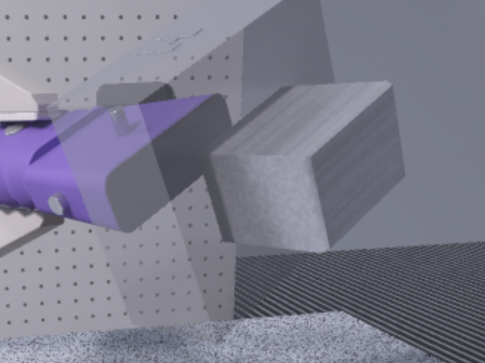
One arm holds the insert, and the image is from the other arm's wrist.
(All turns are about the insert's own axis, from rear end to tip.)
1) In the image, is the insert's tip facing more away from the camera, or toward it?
toward

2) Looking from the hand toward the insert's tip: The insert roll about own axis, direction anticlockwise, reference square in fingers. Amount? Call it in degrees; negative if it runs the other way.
-24

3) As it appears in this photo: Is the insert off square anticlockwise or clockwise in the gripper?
anticlockwise
